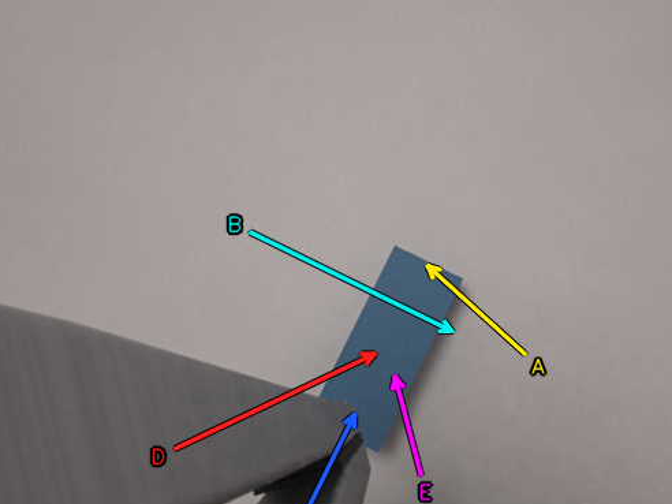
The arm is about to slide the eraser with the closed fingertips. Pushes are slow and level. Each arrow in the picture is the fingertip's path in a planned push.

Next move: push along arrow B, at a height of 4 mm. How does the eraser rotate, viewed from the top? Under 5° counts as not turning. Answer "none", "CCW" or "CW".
CW
